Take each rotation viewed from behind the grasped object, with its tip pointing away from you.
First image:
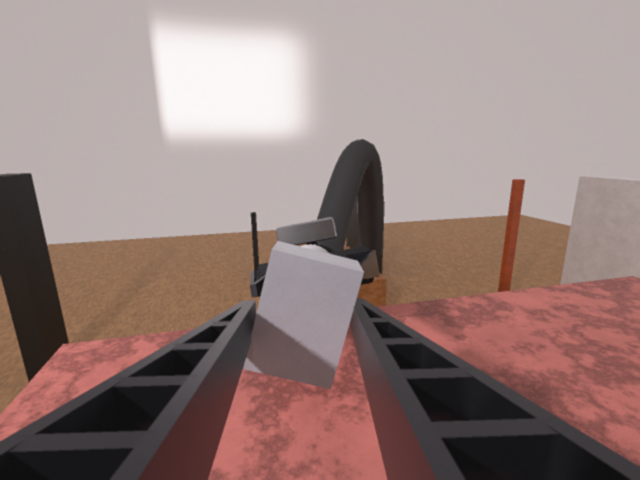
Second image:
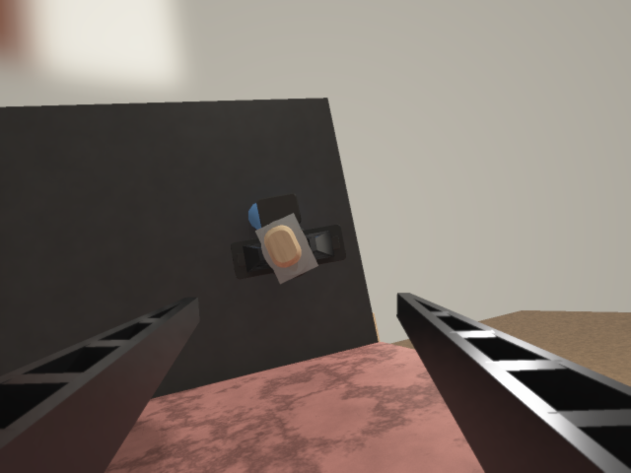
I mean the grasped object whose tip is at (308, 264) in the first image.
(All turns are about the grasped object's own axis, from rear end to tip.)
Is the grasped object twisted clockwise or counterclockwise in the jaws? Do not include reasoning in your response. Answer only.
Clockwise
